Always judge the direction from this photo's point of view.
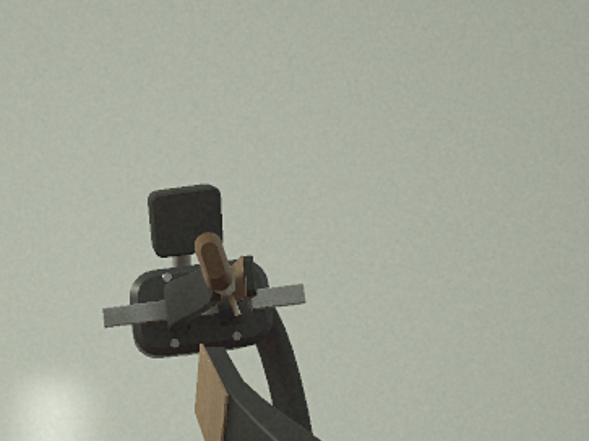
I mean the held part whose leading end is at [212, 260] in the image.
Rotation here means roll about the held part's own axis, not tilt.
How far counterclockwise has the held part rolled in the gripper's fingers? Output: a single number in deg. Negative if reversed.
+11.9
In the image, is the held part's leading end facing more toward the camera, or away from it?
toward
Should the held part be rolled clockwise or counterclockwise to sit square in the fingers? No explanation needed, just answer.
clockwise
